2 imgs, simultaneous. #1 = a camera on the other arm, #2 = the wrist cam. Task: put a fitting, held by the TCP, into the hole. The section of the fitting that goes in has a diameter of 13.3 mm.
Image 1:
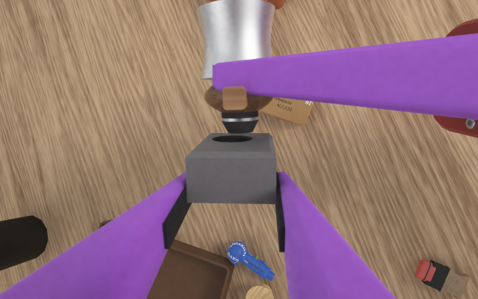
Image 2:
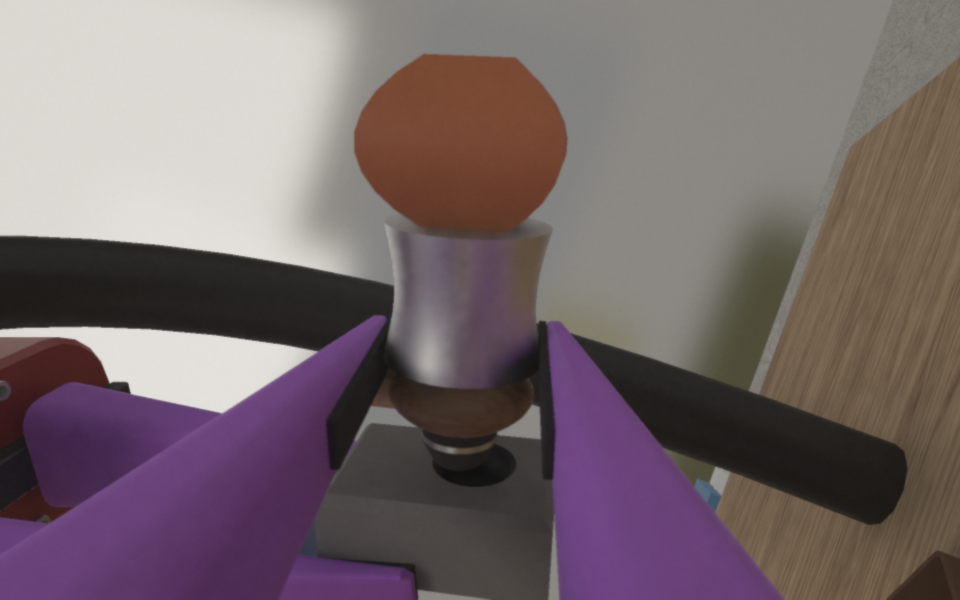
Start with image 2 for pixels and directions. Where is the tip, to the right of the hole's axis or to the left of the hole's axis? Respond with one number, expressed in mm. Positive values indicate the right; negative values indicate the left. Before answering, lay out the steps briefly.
Tip at [458, 456], hole at [474, 462]
Gap along the axis ≈ 2.8 mm
Pushed straight in, it lands at [458, 470]
Its miss has a component of 16.0 px to the left
Scale that way ≈ 5.54 px/mm
Offset = 16.0 / 5.54 = 2.9 mm
Answer: -2.9
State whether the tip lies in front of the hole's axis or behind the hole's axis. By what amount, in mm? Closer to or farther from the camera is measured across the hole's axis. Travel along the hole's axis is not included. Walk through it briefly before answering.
Image 2: tip at [458, 456], hole at [474, 462]
Image 1: tip at [240, 132], hole at [232, 138]
Let g be the gap along the axis, d the offset away from image 2's camera, and s the offset to the right in image 2
s ≈ -2.9 mm
In image 2 it looks 0.9 mm out along the axis: 0.84 g + 0.54 d + 0.01 s = 0.9
In image 1 it looks 3.0 mm across the axis (right is positive): -1.0 d - 0.07 s = 3.0
Solving: g = 2.9 mm, d = -2.8 mm
Answer: 2.8 mm in front
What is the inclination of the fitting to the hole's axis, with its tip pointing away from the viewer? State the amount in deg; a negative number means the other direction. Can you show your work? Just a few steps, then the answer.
If it were straight, the fitting would be seen about 58° from end-on
It's seen about 59° from end-on
Its rear end leans 59 - 58 = 1° away from the viewer, so its tip points toward the viewer
Answer: -1
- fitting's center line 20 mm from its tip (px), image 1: [238, 75]
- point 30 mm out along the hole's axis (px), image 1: [231, 55]
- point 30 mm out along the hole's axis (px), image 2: [477, 306]
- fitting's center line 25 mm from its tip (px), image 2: [464, 323]
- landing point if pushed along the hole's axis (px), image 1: [240, 139]
